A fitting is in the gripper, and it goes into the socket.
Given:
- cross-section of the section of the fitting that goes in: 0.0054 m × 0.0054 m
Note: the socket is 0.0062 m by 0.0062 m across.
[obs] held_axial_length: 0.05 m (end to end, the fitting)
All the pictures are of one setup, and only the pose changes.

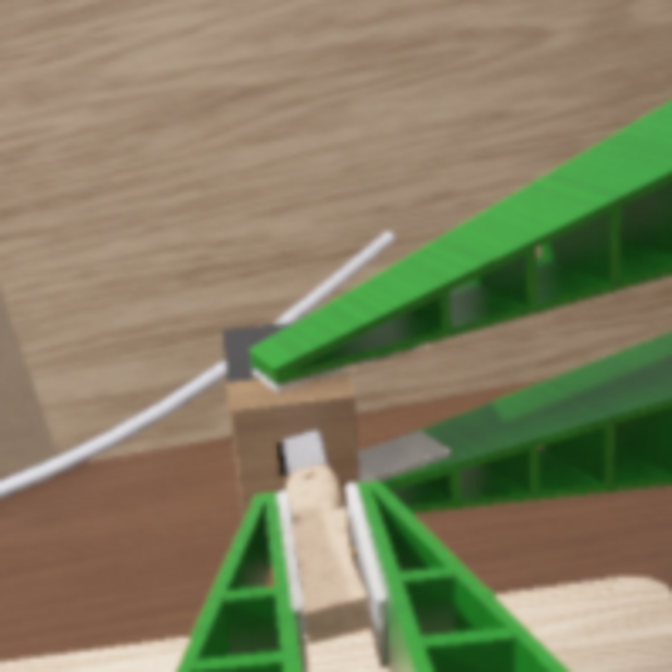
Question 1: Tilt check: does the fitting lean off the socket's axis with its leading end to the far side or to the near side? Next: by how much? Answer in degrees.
Far side, 2°

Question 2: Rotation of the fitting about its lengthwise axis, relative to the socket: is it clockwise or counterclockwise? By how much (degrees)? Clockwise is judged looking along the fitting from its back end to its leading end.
Counterclockwise, 11°
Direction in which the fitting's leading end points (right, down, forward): [-0.02, -0.49, 0.87]

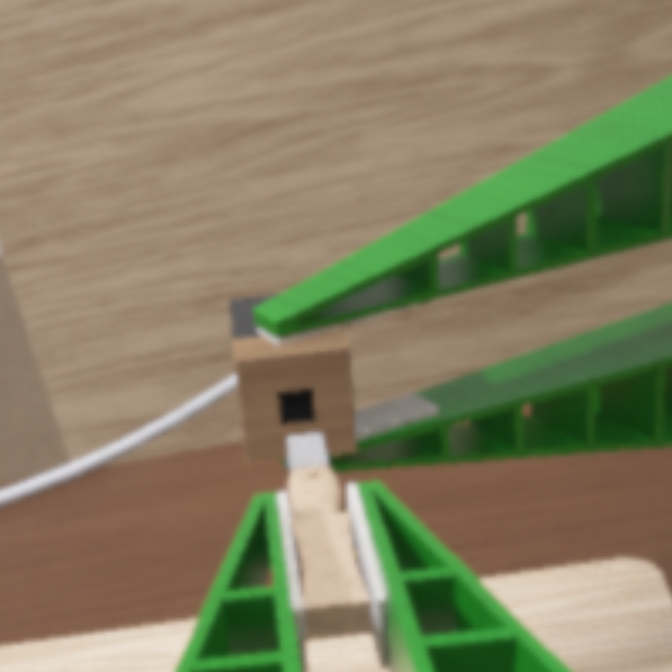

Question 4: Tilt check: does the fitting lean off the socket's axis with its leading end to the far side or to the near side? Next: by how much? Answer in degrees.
0°

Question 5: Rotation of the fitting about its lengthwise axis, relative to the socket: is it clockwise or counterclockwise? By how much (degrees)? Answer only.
0°
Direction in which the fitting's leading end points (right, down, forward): [-0.02, -0.49, 0.87]

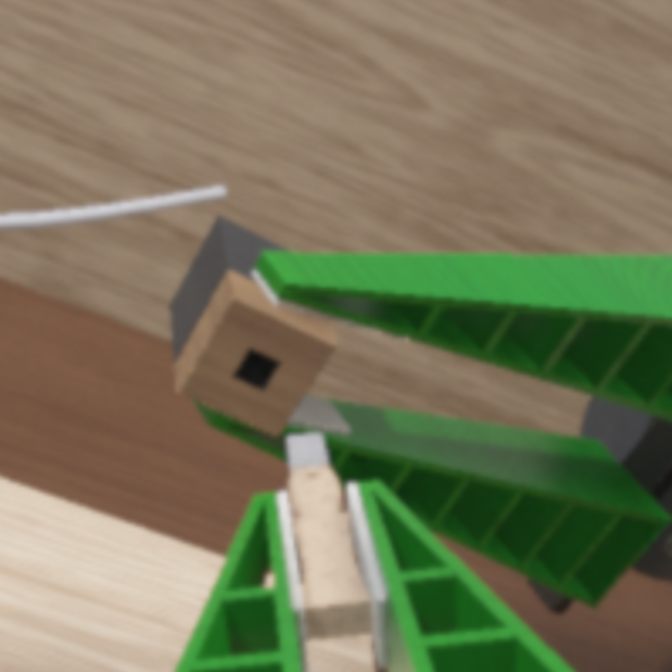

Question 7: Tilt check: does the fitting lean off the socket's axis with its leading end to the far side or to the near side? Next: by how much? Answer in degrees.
Far side, 8°

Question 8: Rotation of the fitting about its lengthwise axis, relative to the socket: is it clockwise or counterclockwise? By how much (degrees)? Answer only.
Counterclockwise, 35°
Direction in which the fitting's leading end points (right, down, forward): [-0.02, -0.49, 0.87]

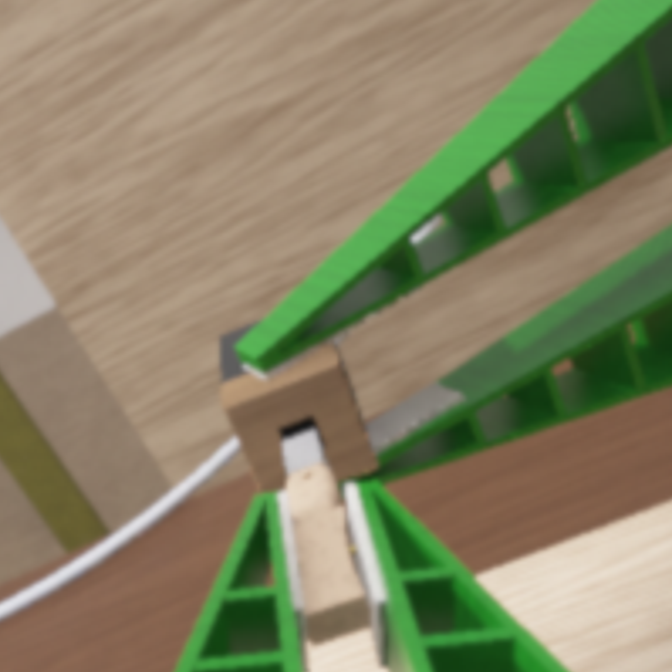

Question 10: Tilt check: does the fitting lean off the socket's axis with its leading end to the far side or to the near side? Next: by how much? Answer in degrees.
0°

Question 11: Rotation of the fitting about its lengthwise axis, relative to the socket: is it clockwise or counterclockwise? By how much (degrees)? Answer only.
0°
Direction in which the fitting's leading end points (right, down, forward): [-0.03, -0.49, 0.87]

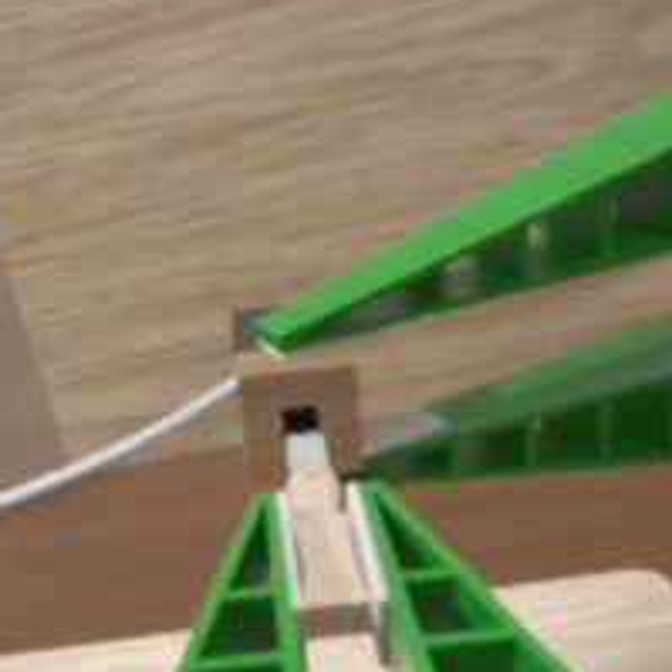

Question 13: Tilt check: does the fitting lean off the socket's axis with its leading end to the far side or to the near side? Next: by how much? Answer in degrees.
0°

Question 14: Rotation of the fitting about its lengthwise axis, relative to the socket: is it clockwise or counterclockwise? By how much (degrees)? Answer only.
0°
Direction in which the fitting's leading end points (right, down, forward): [-0.02, -0.49, 0.87]

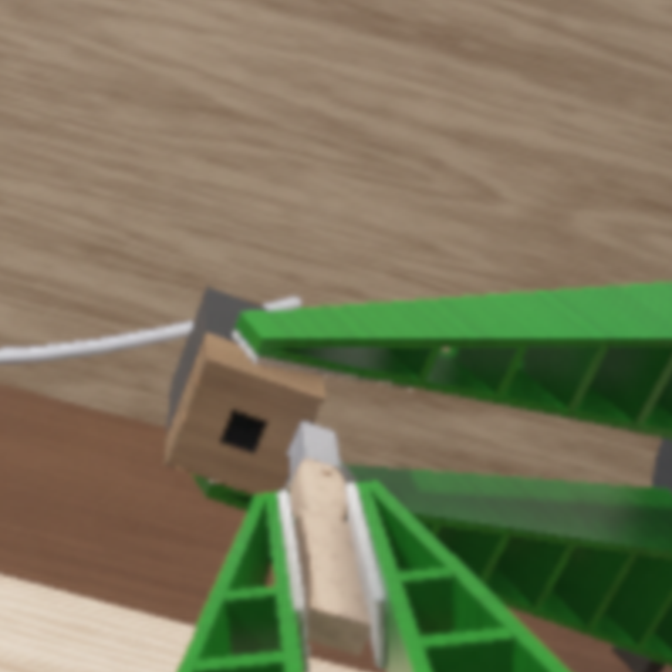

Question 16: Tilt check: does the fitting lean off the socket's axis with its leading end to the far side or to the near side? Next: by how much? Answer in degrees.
Near side, 2°

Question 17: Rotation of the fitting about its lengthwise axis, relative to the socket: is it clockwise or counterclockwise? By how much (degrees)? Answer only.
Counterclockwise, 1°
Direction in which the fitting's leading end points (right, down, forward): [0.00, -0.54, 0.84]

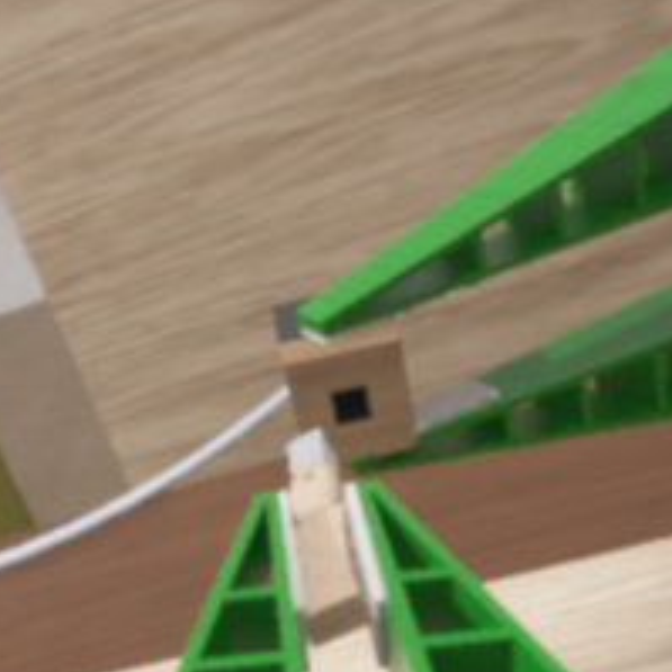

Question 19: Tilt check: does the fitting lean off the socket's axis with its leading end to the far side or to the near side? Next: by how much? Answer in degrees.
Near side, 1°

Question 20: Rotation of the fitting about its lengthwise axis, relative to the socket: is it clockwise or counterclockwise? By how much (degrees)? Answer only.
Counterclockwise, 16°
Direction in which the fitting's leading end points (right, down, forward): [0.00, -0.49, 0.87]

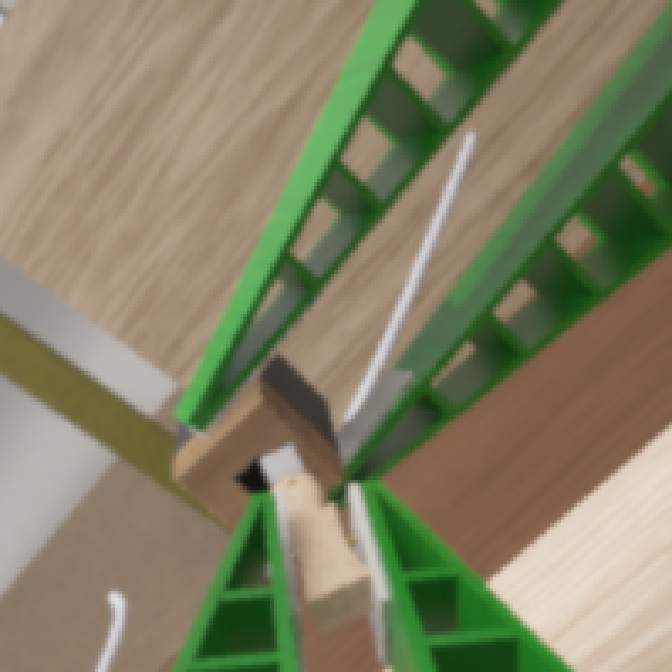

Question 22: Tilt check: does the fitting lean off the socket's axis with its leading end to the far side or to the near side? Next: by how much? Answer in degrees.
Far side, 4°

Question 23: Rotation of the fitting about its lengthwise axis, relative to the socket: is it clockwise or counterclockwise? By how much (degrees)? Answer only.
Clockwise, 21°
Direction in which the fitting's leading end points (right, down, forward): [-0.11, -0.40, 0.91]
